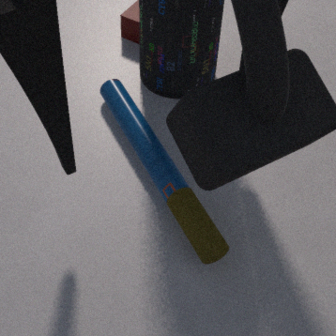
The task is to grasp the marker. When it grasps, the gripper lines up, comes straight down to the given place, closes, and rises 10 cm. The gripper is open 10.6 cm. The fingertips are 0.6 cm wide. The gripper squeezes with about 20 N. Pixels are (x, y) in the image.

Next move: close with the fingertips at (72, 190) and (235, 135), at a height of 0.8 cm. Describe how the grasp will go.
It's held firmly, and lifts cleanly.
